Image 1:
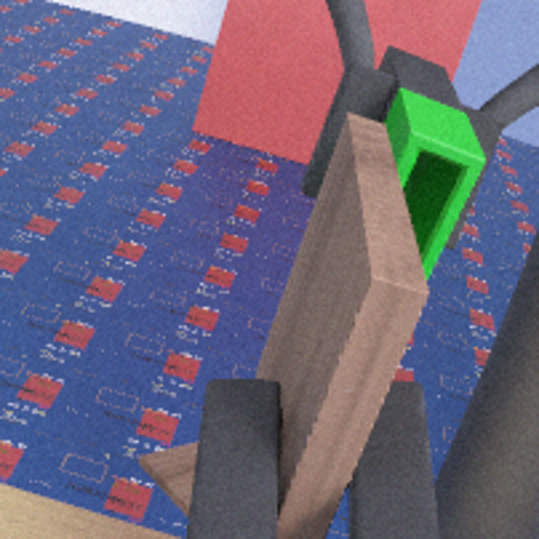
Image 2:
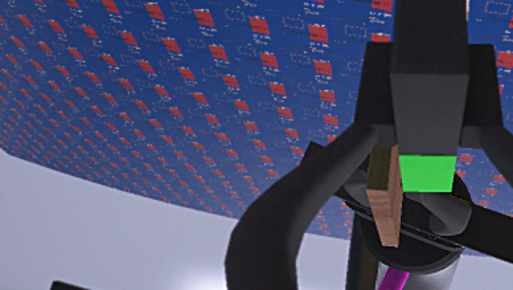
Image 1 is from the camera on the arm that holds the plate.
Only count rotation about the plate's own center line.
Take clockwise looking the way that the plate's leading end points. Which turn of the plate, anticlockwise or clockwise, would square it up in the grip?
Anticlockwise

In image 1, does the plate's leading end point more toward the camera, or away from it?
Away

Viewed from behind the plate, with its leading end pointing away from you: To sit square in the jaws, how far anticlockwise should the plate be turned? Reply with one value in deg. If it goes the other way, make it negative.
18
